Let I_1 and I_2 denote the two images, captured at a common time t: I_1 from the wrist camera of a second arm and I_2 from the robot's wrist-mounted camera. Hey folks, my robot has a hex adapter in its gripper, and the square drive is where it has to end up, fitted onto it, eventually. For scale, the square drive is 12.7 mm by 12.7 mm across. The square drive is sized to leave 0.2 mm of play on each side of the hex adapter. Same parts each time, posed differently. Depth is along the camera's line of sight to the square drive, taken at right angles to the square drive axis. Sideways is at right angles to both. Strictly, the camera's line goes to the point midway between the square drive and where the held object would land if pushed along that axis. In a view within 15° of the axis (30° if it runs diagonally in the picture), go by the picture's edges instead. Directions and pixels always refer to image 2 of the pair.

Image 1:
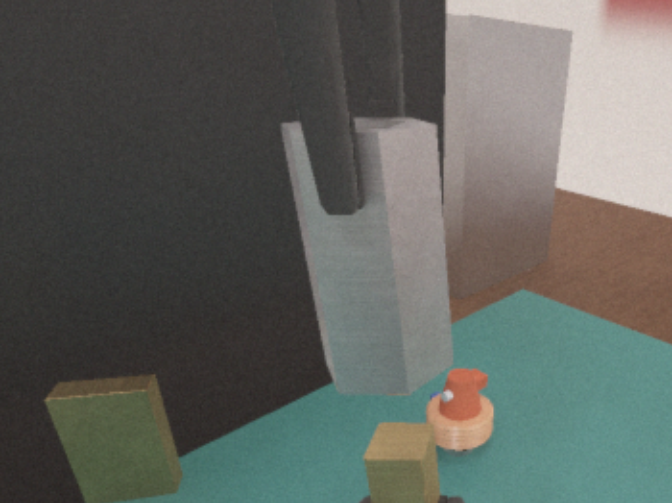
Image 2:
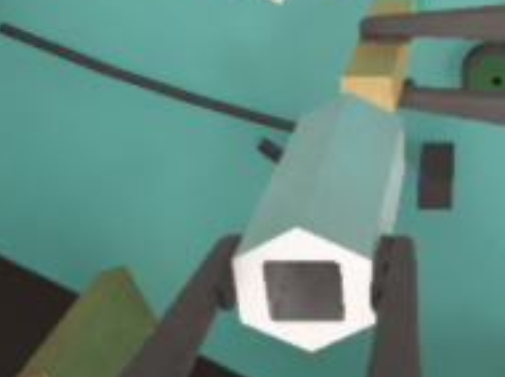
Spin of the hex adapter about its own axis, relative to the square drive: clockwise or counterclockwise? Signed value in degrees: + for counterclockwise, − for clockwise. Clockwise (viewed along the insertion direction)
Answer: 0

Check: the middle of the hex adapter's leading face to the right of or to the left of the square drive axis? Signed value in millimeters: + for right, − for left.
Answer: 0.0

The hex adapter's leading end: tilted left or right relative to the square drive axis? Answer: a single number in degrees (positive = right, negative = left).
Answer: 0

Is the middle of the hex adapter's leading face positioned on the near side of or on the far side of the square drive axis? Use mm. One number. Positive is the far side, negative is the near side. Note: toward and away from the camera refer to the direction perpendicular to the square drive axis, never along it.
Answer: 0.0

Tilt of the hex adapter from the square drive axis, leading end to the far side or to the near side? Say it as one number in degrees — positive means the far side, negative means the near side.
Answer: 0

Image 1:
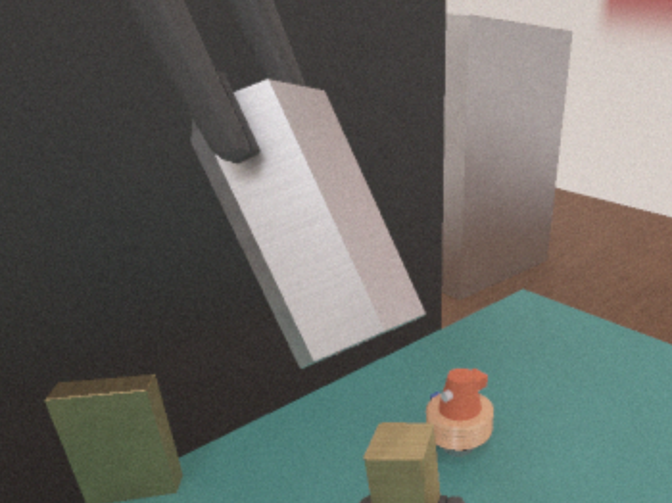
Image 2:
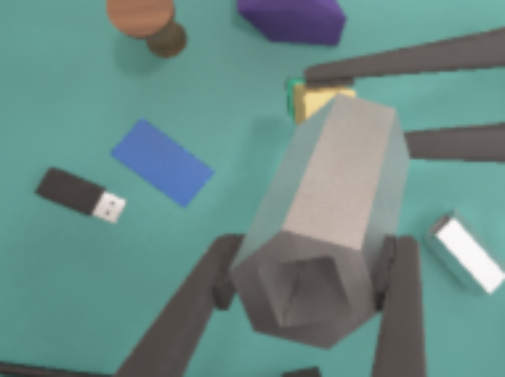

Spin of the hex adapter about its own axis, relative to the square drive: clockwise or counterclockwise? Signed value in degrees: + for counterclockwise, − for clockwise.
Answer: 12

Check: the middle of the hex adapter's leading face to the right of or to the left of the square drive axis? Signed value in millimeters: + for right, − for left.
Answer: 2.7

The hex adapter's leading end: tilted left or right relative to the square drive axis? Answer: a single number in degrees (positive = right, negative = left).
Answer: 16

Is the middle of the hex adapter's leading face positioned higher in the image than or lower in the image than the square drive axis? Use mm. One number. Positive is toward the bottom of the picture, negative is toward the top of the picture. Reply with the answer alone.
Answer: 3.5

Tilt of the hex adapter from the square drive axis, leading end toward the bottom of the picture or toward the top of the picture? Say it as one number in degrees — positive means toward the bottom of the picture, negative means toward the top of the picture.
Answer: -25

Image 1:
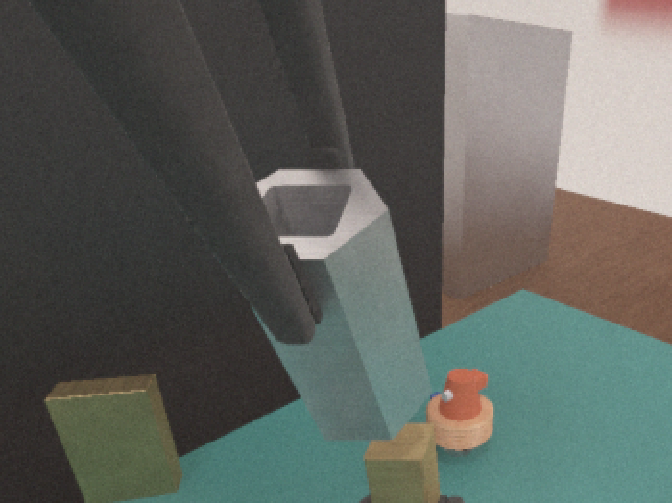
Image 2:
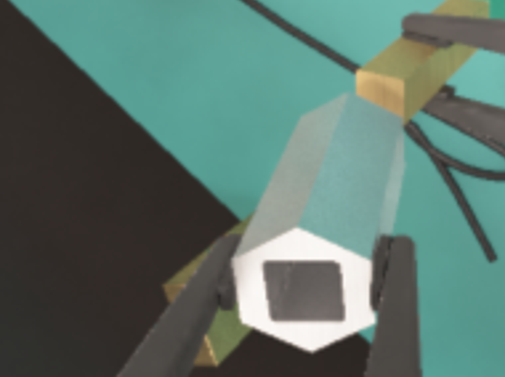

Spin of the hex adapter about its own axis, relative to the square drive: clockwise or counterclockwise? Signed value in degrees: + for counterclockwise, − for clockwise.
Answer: 2

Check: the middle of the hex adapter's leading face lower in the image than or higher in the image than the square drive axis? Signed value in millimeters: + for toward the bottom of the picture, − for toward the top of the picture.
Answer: 3.1

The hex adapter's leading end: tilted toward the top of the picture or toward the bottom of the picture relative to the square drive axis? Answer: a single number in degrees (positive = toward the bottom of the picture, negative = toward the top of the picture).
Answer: -15

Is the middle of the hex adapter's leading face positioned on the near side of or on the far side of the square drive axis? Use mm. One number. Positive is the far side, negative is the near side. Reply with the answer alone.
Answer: 3.9

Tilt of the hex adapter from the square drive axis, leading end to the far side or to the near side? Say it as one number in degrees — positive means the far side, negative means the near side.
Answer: 14

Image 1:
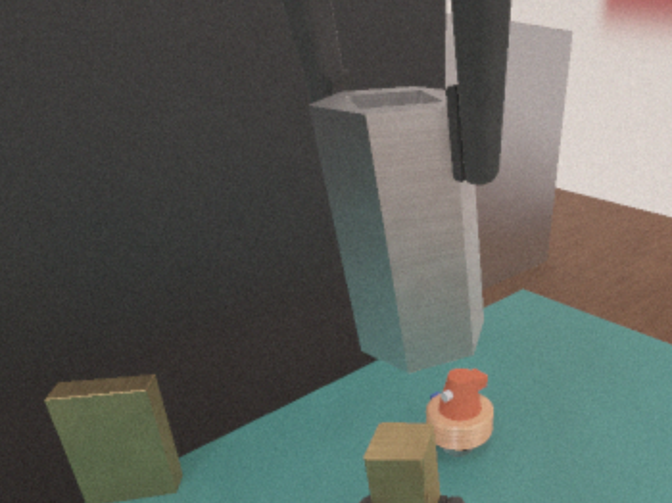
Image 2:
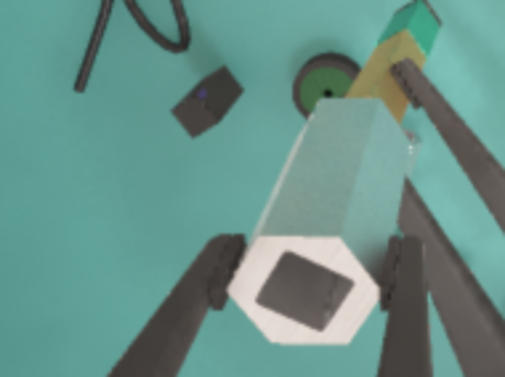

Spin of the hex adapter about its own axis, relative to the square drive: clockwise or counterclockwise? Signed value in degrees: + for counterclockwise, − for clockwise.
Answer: 27

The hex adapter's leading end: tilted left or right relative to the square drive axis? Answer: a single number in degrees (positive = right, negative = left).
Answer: -5

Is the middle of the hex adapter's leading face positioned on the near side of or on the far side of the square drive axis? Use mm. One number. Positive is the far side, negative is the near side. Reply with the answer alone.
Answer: -8.1

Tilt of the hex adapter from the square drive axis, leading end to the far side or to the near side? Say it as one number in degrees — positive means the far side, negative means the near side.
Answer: -3
